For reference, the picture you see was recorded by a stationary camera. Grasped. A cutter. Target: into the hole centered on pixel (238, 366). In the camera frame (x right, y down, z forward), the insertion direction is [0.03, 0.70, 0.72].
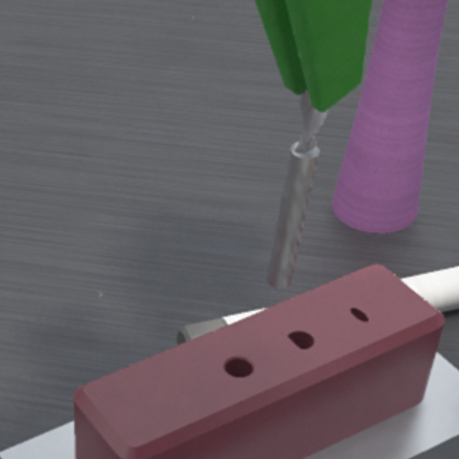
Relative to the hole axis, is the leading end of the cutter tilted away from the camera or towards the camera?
Away
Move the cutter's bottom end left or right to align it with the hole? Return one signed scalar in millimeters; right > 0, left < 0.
-5.5
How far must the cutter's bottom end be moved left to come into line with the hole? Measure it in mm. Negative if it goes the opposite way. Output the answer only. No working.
5.5
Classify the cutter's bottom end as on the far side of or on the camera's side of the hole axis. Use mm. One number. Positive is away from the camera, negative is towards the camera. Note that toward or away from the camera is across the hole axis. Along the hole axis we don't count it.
5.1
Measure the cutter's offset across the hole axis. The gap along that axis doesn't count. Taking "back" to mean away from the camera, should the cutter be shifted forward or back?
forward
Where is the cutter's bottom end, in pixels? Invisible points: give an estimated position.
(278, 281)
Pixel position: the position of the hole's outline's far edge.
(240, 357)
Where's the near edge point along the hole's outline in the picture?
(237, 376)
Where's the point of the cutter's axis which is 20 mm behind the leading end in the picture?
(295, 199)
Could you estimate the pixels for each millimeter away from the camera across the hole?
3.4
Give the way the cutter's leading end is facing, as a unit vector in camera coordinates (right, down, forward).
[-0.01, 0.66, 0.76]
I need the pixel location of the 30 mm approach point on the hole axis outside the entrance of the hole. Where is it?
(252, 247)
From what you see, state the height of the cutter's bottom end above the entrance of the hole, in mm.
18.6
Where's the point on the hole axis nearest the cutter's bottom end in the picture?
(246, 295)
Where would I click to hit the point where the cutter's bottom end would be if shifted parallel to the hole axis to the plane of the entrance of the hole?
(268, 352)
